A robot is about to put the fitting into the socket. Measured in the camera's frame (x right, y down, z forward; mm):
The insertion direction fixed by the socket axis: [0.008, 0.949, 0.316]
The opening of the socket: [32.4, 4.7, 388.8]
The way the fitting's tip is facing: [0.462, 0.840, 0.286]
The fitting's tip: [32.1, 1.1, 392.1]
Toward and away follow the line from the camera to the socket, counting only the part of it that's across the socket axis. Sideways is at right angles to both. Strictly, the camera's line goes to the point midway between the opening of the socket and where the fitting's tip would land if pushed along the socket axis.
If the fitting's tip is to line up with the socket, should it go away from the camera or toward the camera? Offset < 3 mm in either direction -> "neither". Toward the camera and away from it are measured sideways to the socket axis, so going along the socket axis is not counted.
Toward
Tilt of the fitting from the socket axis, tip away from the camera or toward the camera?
Away
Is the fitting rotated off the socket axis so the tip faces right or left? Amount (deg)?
Right, 27°
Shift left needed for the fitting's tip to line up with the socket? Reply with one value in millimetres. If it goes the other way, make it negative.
-0.6
